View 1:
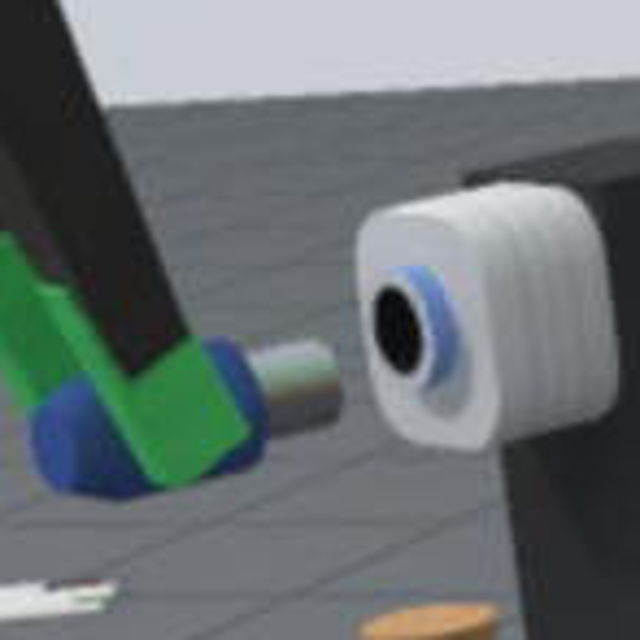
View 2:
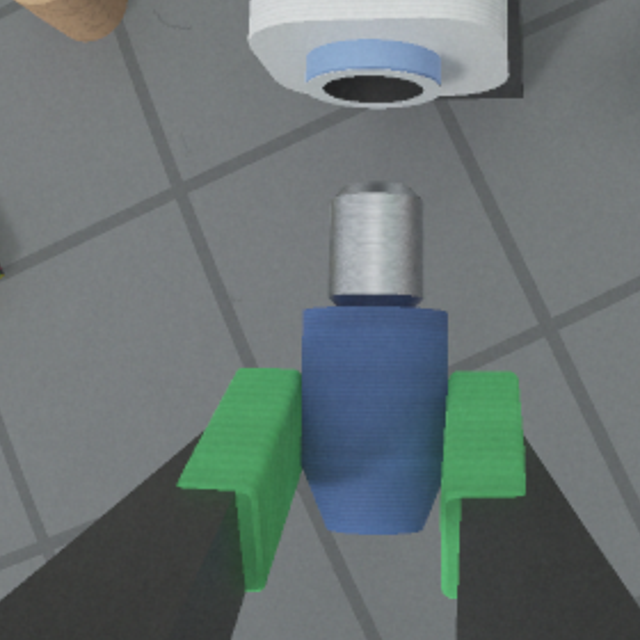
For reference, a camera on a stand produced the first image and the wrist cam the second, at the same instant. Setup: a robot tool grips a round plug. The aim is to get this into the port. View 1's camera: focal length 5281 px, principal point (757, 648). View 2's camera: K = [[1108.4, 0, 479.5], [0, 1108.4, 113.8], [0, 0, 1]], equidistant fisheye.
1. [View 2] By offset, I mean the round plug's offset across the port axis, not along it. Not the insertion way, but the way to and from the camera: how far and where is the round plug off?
3.9 mm too far from the camera
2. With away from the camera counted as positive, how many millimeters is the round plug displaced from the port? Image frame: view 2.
3.9 mm
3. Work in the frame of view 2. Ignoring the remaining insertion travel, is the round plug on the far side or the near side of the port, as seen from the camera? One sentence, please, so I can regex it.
It is on the far side.
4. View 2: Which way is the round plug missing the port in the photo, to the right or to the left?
It's missing it to the right.
